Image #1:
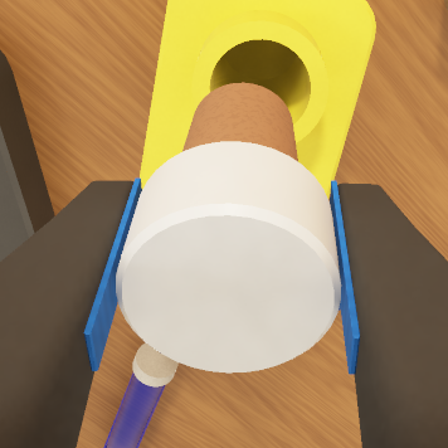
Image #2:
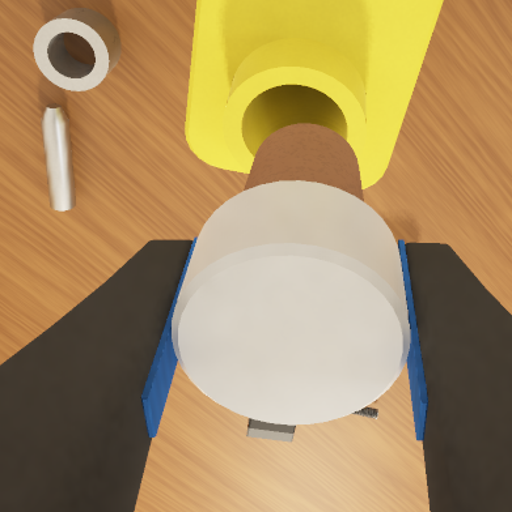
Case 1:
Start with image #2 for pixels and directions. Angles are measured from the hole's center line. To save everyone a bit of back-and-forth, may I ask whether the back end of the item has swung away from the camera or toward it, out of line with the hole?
Toward
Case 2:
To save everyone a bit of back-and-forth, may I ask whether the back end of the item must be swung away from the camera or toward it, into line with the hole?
Away
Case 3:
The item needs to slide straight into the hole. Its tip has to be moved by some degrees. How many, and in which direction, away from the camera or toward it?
9 degrees, toward the camera.
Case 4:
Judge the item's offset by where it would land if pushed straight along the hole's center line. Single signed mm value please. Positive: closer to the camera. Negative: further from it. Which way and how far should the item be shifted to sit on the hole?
-3
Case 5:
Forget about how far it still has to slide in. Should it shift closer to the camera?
No
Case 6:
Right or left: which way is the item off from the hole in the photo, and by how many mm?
Right, 3 mm
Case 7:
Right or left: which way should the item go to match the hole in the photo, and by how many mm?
Left, 3 mm
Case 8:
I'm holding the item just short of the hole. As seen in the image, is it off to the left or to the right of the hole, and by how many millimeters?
To the right, 3 mm
